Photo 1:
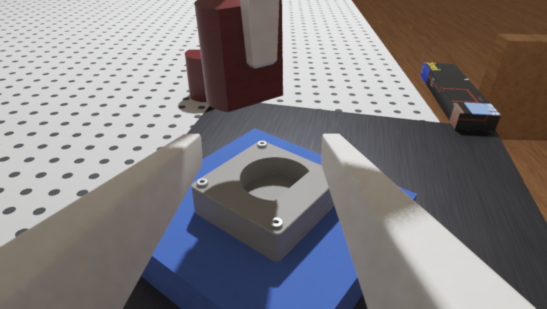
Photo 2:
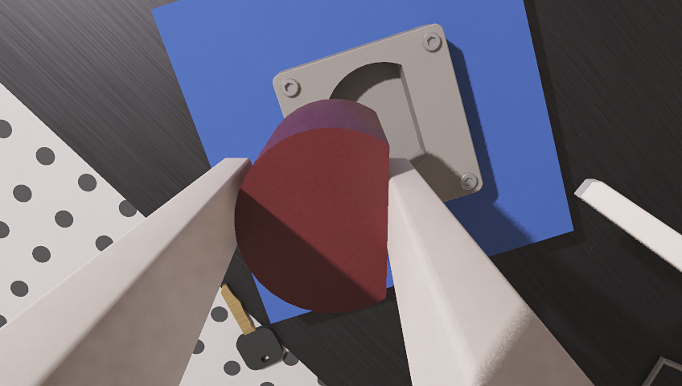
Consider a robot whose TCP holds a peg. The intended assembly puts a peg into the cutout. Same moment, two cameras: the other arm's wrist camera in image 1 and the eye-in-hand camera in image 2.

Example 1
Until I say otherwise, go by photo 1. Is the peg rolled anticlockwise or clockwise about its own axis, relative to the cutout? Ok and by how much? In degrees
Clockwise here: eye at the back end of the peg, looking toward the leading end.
Clockwise, 17°
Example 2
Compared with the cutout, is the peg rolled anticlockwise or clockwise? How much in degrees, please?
Clockwise, 17°
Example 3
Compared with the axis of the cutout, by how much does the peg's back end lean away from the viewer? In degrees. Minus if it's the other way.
2
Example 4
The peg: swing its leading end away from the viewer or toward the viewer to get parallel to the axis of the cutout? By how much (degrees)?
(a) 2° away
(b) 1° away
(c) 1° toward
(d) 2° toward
a
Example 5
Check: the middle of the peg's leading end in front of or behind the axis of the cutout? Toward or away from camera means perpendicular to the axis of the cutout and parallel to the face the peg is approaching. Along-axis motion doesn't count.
Behind
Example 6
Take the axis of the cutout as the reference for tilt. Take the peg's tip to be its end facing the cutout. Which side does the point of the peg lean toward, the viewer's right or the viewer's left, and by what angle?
The viewer's right, 2°
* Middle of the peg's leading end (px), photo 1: [245, 96]
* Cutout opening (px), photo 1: [275, 177]
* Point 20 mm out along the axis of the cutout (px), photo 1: [276, 148]
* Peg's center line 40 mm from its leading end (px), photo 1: [239, 20]
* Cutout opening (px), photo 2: [382, 121]
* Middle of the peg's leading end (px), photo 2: [334, 170]
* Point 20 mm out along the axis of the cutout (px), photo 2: [389, 129]
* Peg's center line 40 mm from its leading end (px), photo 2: [332, 211]
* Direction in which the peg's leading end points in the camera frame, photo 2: [0.00, -0.27, 0.96]
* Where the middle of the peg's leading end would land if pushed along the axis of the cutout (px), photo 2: [330, 142]
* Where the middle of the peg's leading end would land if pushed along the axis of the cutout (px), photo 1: [247, 165]
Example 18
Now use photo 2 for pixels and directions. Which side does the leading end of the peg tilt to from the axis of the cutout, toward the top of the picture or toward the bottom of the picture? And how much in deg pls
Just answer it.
Up, 1°
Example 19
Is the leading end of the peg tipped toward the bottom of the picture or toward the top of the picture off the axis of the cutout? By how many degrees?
Up, 1°
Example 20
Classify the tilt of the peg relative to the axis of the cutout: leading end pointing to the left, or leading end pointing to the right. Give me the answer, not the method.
Right
